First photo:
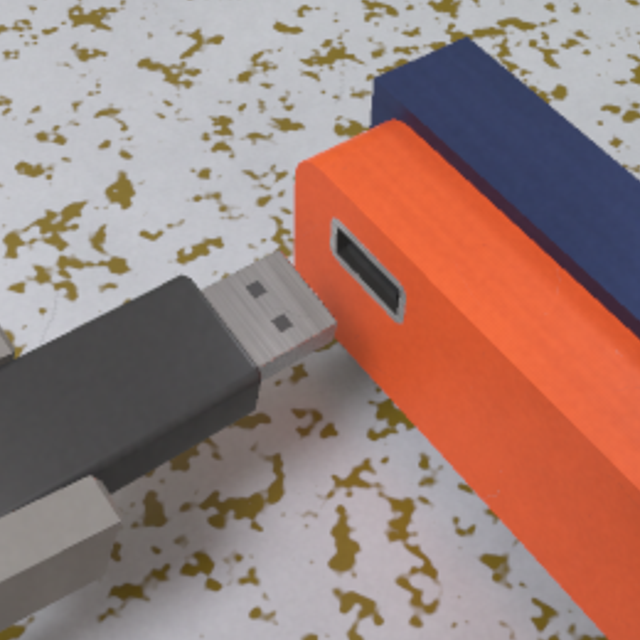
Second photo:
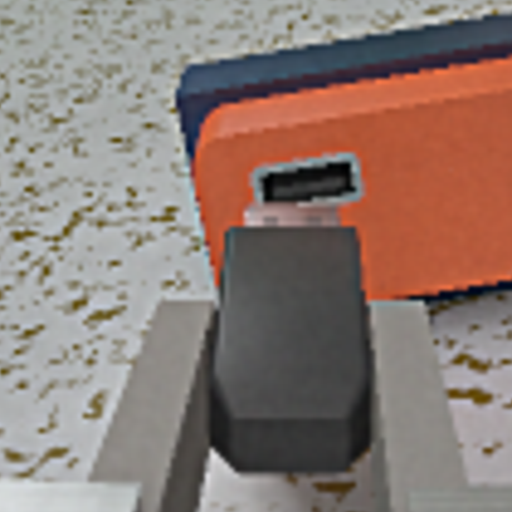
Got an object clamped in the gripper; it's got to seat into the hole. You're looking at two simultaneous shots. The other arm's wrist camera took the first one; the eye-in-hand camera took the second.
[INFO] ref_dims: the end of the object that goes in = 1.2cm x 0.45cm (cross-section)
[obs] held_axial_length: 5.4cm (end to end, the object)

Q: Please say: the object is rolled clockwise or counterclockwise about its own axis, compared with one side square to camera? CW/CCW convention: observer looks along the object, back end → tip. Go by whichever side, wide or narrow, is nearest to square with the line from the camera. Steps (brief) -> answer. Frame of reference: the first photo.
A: Across its tip, its midline runs from [278, 258] to [336, 331]
Square to the camera, that would run from [282, 250] to [331, 338]
So it's rolled about 24° counterclockwise
So: counterclockwise

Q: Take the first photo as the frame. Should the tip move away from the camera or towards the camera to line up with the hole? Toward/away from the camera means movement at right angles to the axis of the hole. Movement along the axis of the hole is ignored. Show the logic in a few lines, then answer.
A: The first photo: tip at [307, 294], hole at [367, 270]
The second photo: tip at [292, 219], hole at [307, 184]
Let g be the gap along the axis, d the offset away from the first photo's camera, and s the offset downward in the first photo
s ≈ -0.8 mm
In the first photo it looks 7.6 mm out along the axis: 0.9 g + 0.43 d = 7.6
In the second photo it looks 4.6 mm out along the axis: 0.37 g + 0.86 d + 0.35 s = 4.6
Solving: g = 7.2 mm, d = 2.6 mm
So: towards

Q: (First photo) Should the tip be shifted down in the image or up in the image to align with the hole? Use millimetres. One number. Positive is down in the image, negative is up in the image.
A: 0.8

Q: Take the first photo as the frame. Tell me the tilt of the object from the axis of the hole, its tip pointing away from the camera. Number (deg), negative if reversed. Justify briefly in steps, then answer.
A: Tip at [307, 294]
30 mm back along its center line: [81, 417]
If it were straight, that would be at [80, 414]
The difference has a component of 0.3 px towards the camera
At about 1.7 px/mm, that's 0.3 / 1.7 = 0.2 mm
Its back end leans asin(0.2 / 30) = 0° that way
So: 0

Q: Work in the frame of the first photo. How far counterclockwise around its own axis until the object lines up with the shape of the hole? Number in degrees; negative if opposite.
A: 10

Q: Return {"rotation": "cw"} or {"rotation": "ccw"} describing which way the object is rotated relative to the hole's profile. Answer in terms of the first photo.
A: {"rotation": "cw"}
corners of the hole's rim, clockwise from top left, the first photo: [337, 225], [400, 290], [397, 316], [335, 252]
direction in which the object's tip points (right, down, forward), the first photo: [0.78, -0.46, 0.43]
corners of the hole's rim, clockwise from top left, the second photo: [258, 174], [349, 159], [355, 193], [265, 208]
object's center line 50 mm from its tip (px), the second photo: [289, 424]
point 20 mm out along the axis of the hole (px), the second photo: [306, 245]
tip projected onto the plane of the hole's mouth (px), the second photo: [293, 198]
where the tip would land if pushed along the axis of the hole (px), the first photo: [355, 268]
